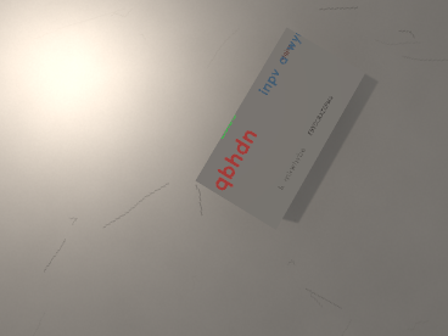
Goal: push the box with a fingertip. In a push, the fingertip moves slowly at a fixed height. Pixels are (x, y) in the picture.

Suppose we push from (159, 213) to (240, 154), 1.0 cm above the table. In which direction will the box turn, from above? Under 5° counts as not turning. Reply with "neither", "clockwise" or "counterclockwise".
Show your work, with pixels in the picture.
In the picture, it goes mostly right.
The center of mass is at (280, 125).
The push's line passes through the center of mass.
Pushing right, through the center of mass, slides it with almost no turn.
Answer: neither
